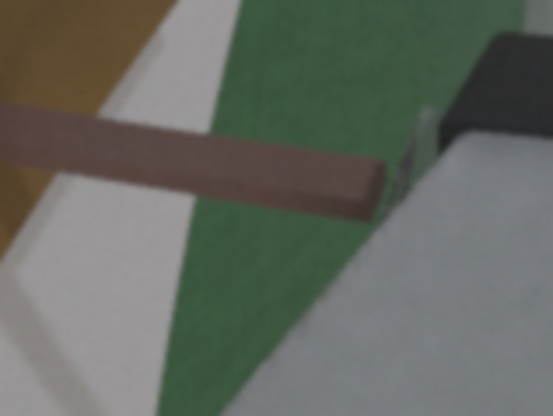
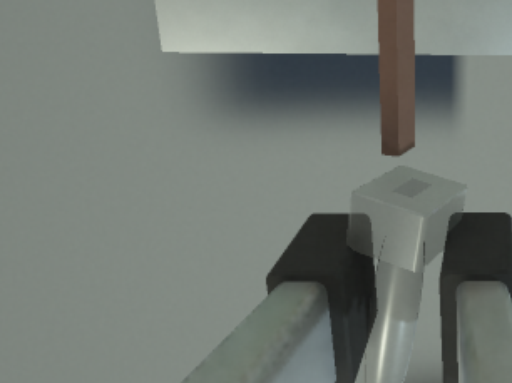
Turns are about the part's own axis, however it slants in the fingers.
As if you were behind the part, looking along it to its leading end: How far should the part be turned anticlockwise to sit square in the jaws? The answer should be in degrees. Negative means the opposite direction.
-20.0
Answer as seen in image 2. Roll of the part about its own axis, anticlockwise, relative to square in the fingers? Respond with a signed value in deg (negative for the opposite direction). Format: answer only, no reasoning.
-20.0
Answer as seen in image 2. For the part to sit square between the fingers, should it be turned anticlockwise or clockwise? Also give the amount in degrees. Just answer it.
20.0 deg anticlockwise
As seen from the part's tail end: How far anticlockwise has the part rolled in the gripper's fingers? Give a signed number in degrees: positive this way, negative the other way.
20.0
